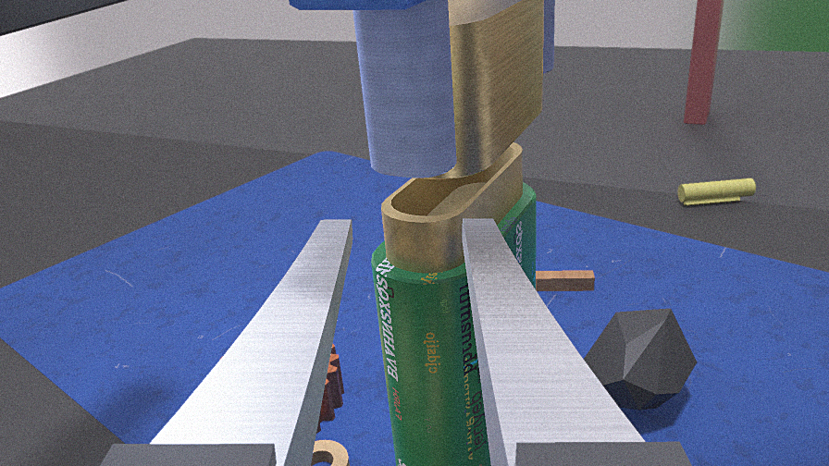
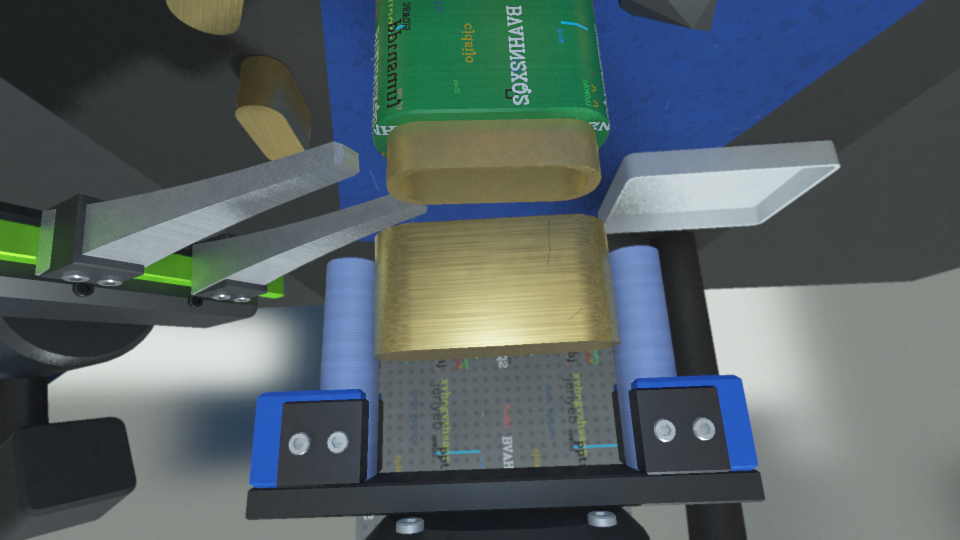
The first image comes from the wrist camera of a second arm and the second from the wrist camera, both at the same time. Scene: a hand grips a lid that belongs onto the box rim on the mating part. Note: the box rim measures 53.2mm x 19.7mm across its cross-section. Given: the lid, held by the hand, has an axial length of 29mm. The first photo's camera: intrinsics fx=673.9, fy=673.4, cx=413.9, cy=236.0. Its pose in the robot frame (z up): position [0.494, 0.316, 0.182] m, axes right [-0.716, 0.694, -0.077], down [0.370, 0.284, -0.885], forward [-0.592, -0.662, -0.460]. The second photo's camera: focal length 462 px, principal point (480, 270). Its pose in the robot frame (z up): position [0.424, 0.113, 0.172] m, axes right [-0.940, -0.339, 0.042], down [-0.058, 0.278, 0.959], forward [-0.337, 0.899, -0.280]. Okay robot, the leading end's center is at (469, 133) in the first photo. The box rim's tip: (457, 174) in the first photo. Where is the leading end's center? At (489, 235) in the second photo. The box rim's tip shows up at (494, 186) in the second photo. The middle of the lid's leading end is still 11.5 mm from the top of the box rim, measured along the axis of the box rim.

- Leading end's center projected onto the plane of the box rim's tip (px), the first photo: (471, 179)
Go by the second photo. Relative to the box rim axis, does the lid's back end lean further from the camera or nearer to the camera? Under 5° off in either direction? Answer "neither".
neither
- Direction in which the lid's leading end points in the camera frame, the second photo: [-0.05, -0.96, 0.28]
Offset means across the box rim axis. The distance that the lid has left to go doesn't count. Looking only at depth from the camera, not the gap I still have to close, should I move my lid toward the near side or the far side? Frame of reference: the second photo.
Toward the near side.
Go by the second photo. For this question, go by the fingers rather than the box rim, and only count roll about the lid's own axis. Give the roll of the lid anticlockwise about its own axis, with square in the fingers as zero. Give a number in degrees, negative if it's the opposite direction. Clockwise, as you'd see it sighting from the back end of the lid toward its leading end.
0
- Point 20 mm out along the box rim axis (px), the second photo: (498, 262)
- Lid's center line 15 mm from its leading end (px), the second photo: (493, 293)
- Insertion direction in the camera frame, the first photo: [0.08, 0.88, 0.46]
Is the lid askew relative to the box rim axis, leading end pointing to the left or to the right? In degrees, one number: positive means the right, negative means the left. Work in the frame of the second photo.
-1
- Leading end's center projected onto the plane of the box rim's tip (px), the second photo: (487, 194)
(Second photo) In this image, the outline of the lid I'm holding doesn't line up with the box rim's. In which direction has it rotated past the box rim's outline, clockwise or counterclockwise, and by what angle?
Counterclockwise, 3°.
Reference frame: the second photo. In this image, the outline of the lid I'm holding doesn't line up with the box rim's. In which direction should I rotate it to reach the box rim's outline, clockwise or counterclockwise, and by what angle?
Clockwise, 3°.
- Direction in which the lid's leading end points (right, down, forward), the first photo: [0.07, 0.89, 0.45]
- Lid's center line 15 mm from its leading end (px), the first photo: (467, 68)
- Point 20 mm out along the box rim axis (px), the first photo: (452, 94)
